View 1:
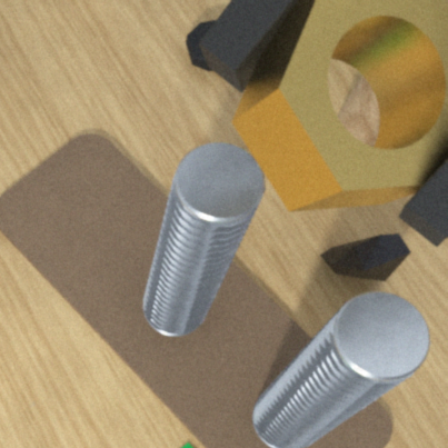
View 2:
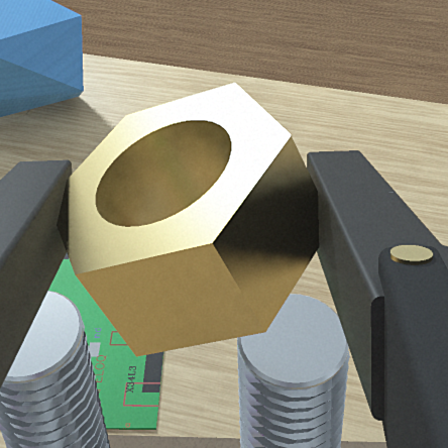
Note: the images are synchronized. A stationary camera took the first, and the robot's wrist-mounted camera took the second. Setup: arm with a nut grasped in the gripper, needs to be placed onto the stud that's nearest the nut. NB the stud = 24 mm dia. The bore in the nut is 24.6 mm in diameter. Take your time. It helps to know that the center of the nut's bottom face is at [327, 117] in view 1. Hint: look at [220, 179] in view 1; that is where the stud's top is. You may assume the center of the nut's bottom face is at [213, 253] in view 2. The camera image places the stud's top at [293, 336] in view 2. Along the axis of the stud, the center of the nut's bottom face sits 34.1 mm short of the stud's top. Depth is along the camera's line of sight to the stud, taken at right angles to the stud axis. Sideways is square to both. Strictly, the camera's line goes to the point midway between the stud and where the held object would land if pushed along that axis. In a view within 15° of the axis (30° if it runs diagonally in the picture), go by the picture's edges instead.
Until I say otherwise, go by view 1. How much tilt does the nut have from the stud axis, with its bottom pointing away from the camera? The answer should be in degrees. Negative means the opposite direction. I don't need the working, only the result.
10.9
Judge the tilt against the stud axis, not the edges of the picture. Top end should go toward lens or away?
away
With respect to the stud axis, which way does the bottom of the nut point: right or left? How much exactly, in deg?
18.8° left
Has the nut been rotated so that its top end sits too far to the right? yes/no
yes
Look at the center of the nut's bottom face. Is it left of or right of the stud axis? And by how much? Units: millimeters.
16.9 mm right
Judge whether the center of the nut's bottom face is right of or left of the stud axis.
Right
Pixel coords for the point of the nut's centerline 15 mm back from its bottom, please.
[370, 92]
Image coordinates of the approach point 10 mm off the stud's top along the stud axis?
[228, 158]
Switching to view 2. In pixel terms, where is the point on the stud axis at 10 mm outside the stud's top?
[293, 304]
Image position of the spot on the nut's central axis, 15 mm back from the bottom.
[176, 193]
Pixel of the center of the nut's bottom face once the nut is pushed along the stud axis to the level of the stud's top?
[220, 369]
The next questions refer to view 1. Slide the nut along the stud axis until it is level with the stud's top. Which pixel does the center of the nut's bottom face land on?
[284, 199]
